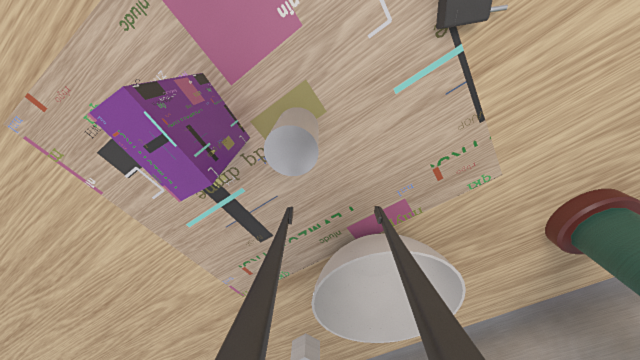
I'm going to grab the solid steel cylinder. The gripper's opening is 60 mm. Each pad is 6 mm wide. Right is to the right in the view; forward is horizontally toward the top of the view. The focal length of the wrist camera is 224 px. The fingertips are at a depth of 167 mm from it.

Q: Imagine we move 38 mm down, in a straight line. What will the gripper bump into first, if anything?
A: Nothing

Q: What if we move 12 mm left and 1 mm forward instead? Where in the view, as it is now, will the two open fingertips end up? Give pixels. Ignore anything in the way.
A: (276, 208) and (357, 207)
